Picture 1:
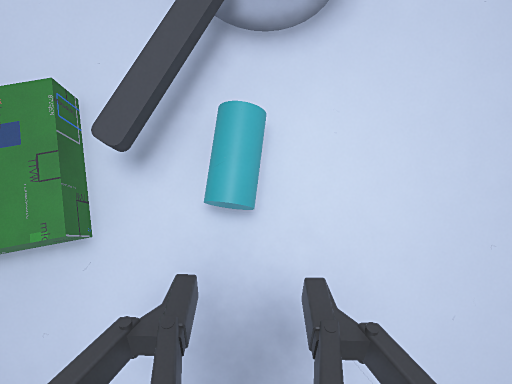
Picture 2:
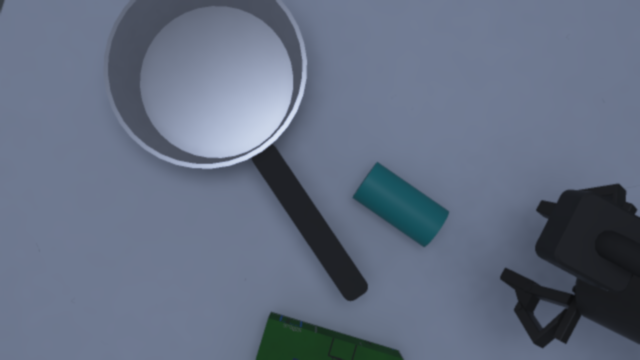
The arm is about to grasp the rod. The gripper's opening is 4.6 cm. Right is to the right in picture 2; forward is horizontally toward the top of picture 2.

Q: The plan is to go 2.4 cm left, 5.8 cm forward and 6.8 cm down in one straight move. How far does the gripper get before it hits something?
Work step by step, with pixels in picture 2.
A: Path of the gripper's tip: [524, 242] to [469, 168]
Height above the table: 10.6 cm to 3.8 cm
Nothing is in the way.
Answer: All the way
